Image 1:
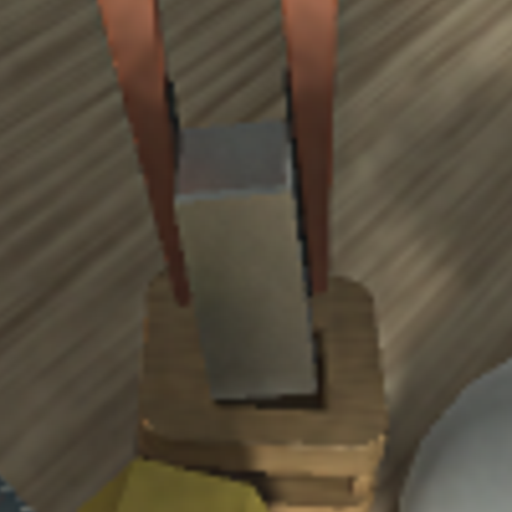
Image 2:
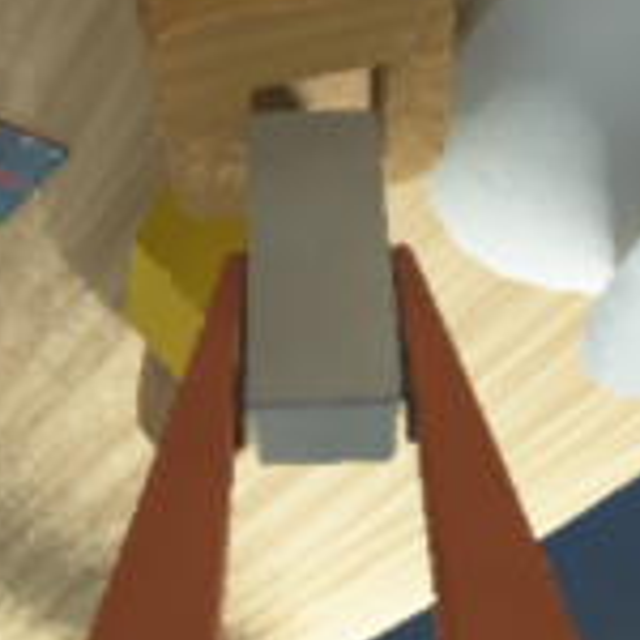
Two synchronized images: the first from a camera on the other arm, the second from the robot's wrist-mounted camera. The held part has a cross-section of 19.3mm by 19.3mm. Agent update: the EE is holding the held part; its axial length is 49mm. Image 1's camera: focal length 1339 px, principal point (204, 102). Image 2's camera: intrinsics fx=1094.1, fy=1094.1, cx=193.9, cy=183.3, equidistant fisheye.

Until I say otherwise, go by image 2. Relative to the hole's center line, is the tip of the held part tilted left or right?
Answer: Right

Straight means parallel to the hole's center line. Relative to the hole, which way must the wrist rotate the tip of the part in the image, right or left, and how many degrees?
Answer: Left, 11 degrees

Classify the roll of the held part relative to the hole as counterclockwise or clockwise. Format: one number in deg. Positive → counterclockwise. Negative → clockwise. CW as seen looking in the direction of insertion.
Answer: 0

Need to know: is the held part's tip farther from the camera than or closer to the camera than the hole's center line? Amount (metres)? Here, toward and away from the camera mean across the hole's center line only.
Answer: 0.0014 m farther

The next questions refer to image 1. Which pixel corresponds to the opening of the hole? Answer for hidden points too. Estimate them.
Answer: (270, 364)

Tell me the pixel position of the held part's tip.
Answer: (263, 360)

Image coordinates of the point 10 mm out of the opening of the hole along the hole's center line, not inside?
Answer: (275, 327)

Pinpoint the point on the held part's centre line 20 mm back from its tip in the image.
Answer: (251, 283)

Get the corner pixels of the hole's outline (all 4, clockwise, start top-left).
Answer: (218, 324), (320, 330), (325, 408), (217, 402)

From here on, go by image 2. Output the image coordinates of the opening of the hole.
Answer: (319, 125)

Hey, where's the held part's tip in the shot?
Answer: (314, 147)

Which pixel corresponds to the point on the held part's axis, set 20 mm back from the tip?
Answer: (319, 253)

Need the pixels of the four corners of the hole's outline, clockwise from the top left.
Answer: (252, 93), (382, 68), (380, 154), (261, 178)

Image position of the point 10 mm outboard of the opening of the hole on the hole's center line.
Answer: (335, 173)

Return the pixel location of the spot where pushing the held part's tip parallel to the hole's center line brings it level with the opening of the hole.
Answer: (310, 134)

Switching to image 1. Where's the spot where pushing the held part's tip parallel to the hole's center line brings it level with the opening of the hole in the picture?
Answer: (262, 371)
